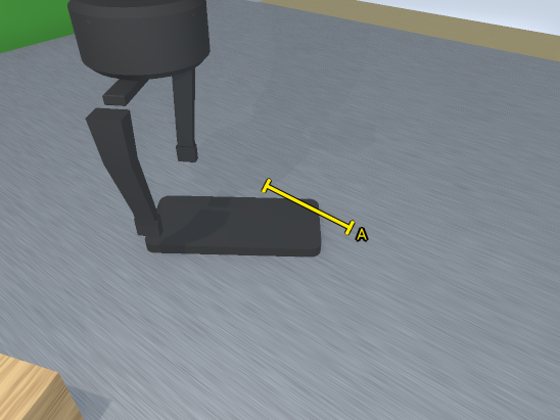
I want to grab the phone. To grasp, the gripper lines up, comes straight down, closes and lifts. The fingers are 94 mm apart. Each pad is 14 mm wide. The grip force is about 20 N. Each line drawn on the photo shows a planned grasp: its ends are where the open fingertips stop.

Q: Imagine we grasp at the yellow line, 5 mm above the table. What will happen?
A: It slips out as the fingers close.
